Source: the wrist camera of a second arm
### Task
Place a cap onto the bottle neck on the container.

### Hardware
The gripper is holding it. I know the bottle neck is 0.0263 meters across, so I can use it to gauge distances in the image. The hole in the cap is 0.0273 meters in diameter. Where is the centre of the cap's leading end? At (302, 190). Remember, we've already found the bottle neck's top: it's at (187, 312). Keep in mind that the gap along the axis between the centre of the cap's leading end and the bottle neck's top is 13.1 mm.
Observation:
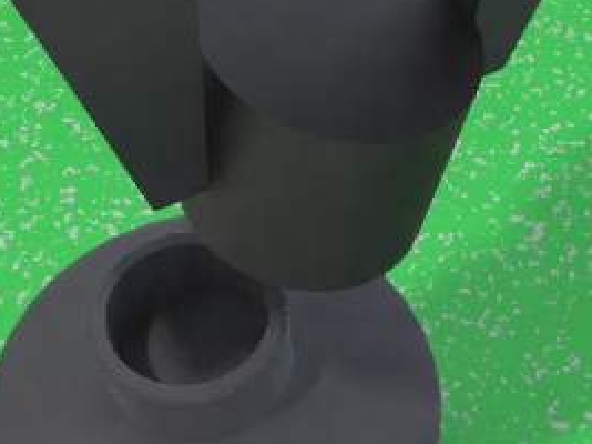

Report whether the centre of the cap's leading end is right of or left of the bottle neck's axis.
Right

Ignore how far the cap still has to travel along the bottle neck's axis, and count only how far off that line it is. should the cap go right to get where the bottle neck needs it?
no

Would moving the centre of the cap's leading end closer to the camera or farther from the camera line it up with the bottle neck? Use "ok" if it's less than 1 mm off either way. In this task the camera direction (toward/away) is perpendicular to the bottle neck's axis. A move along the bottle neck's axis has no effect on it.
Closer

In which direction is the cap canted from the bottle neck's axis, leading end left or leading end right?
Left

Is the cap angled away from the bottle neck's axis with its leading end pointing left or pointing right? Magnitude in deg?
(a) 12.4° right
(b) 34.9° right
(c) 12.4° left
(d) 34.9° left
c
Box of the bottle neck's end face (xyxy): [91, 232, 283, 398]
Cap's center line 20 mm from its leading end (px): (332, 65)
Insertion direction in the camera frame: [0.01, 0.40, 0.92]
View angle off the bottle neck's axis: 32.2°
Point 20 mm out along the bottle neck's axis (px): (161, 220)
